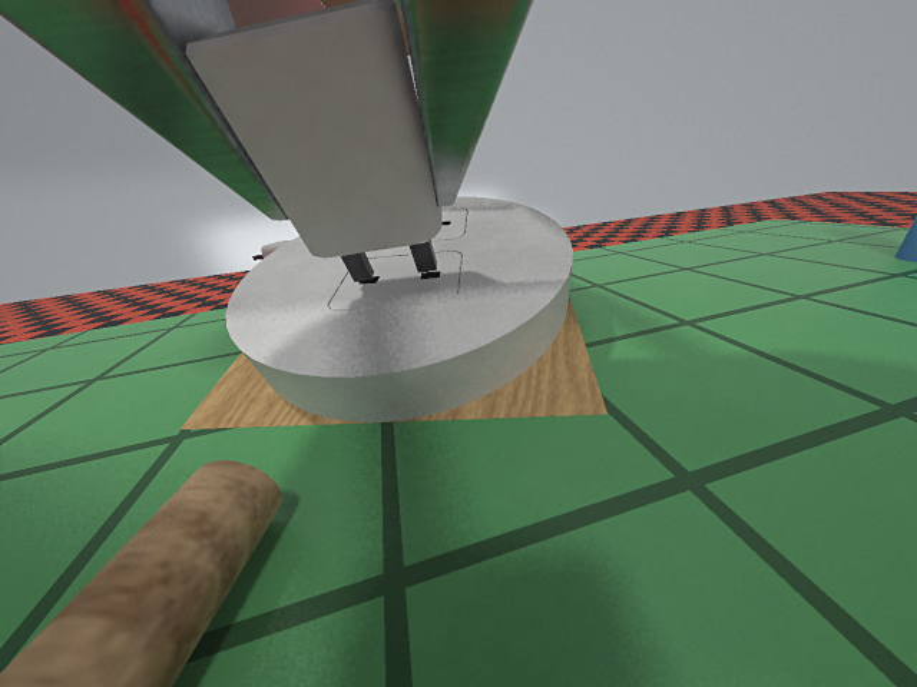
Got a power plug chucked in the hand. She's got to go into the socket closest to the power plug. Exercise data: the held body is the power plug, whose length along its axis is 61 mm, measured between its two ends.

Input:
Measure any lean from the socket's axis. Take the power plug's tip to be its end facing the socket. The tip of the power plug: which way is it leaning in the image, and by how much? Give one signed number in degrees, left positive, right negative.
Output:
-4°
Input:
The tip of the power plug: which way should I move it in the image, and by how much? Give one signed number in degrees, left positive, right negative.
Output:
4°
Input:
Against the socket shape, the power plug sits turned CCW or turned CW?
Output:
CCW
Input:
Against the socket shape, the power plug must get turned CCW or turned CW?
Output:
CW
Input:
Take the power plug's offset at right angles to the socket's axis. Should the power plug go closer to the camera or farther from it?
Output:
Farther
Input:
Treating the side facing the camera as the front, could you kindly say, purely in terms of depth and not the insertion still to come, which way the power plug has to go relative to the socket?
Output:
Toward the back
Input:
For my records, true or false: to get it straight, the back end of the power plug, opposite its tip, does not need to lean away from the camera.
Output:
False
